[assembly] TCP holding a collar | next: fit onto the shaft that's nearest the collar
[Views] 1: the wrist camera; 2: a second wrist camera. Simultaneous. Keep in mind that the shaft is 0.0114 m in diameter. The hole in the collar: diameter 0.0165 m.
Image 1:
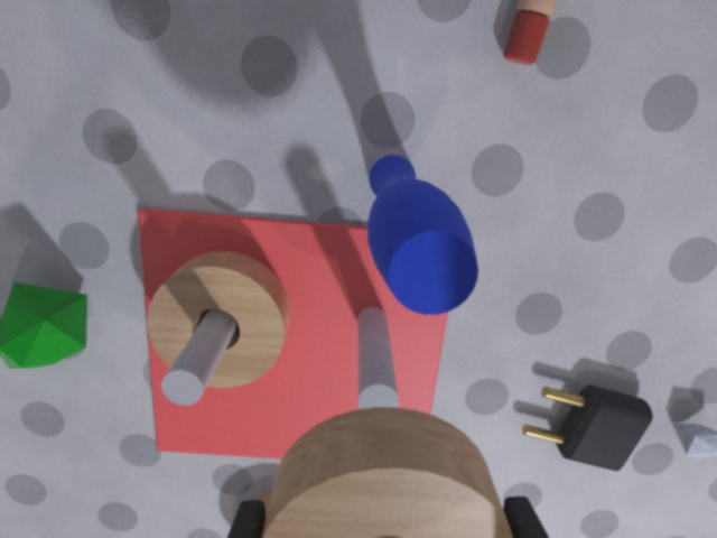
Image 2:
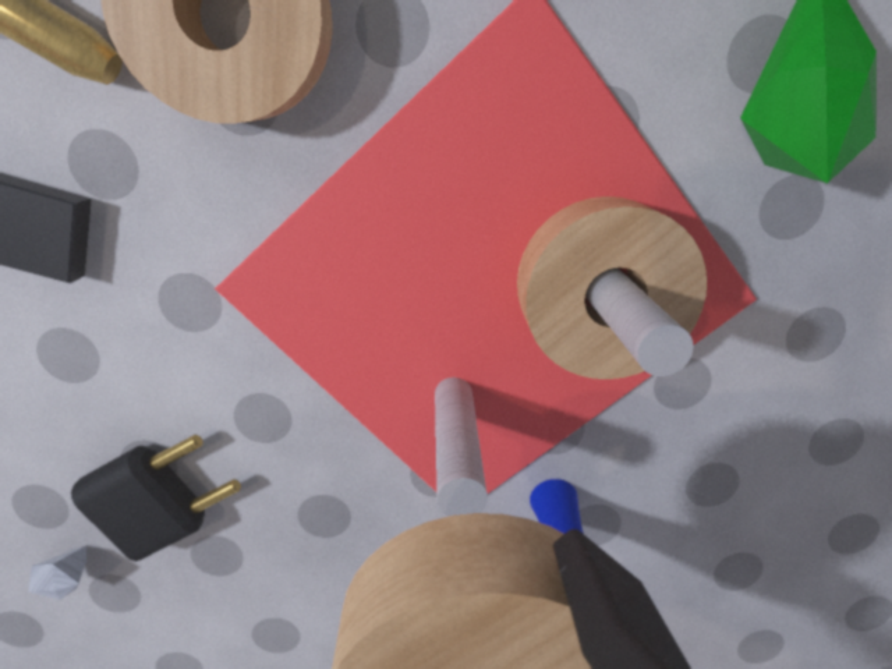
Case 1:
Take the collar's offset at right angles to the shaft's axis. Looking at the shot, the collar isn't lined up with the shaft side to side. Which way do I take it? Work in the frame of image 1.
Right
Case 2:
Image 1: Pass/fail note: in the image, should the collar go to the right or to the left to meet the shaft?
To the right
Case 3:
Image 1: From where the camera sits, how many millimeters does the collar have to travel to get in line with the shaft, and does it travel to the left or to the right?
0.7 mm, to the right
